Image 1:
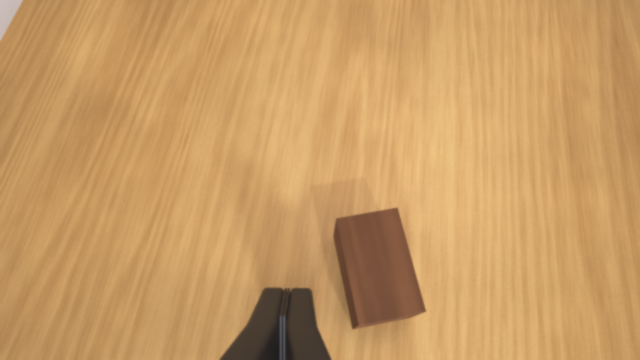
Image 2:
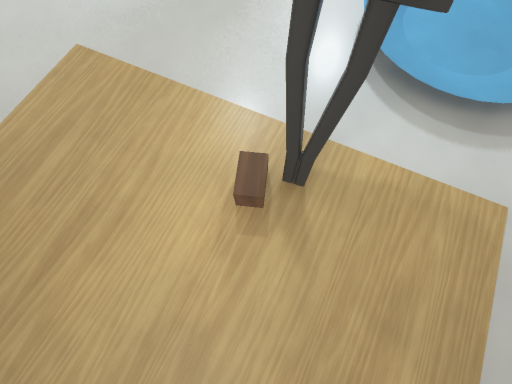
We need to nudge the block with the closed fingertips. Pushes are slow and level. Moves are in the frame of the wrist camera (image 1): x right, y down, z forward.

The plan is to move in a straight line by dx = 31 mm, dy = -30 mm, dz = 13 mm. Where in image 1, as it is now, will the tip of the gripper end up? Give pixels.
(368, 226)

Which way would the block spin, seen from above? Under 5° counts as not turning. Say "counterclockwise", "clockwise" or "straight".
clockwise

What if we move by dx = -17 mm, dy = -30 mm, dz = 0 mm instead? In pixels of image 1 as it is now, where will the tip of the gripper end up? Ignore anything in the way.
(239, 230)

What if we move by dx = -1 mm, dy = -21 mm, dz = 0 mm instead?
(283, 255)
